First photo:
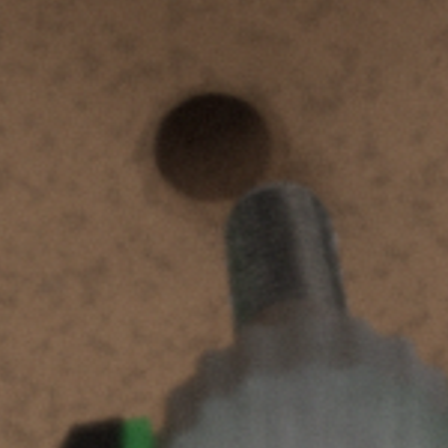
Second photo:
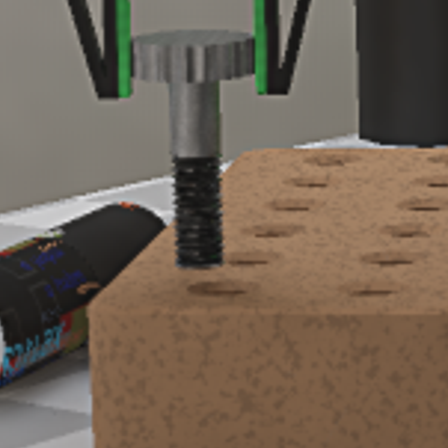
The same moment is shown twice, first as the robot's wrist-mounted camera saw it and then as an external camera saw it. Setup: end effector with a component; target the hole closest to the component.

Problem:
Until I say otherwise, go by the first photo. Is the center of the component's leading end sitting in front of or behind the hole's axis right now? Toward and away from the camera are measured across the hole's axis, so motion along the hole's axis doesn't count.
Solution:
behind
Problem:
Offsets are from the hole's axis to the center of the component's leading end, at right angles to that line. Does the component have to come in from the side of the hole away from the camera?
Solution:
Yes
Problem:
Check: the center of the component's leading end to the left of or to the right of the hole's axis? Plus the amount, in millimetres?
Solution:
4 mm right
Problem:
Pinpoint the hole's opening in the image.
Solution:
(214,156)
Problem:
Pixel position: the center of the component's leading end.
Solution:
(277,228)
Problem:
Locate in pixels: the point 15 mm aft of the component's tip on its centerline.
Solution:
(292,332)
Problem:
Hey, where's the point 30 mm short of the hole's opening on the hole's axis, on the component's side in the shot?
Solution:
(235,369)
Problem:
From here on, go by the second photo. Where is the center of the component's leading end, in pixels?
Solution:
(199,265)
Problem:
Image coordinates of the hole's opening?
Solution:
(223,288)
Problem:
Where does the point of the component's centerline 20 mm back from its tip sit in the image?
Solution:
(195,136)
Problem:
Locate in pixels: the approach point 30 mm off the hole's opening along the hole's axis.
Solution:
(216,92)
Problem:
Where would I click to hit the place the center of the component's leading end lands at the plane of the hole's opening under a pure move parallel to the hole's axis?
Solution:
(200,281)
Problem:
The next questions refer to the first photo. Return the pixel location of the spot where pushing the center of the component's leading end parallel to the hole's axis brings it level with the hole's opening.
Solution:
(275,212)
